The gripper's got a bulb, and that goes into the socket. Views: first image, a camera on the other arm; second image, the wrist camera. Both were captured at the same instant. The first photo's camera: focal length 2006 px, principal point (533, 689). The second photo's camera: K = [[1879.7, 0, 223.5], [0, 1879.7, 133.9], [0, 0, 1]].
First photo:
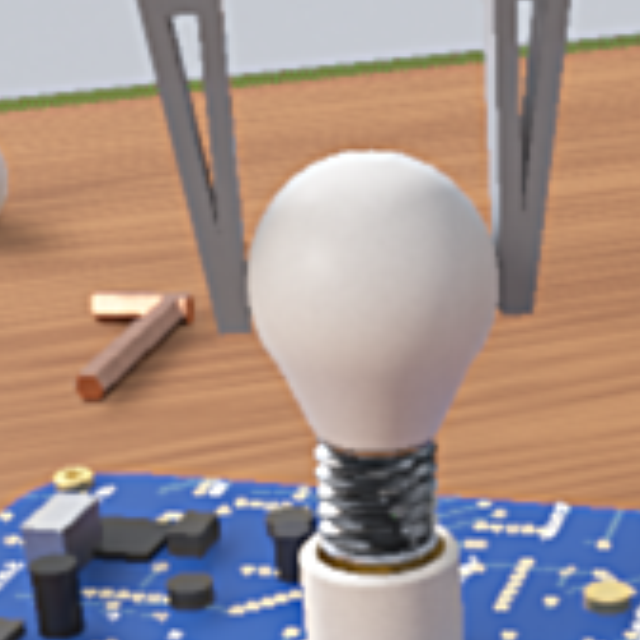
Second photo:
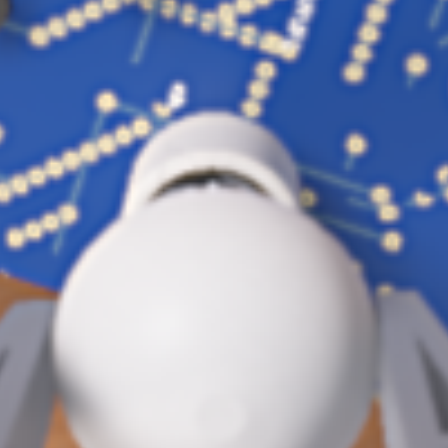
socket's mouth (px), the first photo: (380, 548)
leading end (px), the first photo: (379, 542)
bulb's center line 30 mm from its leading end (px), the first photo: (372, 241)
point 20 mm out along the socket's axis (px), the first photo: (367, 352)
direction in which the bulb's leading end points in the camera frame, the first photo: [-0.02, 0.88, 0.47]
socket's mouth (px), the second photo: (211, 240)
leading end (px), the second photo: (210, 237)
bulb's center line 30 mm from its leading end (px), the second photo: (217, 372)
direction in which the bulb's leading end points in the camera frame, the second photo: [-0.02, -0.26, 0.97]
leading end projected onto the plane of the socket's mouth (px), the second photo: (210, 235)
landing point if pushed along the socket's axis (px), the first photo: (379, 546)

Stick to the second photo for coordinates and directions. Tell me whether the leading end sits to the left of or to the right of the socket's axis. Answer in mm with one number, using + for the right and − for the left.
-0.1

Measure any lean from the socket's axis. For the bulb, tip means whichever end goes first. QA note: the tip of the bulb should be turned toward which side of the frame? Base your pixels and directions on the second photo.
Right

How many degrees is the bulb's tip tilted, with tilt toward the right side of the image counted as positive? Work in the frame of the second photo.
-2°

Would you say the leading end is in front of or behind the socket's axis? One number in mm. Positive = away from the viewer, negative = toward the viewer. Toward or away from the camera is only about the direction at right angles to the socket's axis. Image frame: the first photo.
+0.4

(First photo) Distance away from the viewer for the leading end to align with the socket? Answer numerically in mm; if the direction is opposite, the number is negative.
-0.4
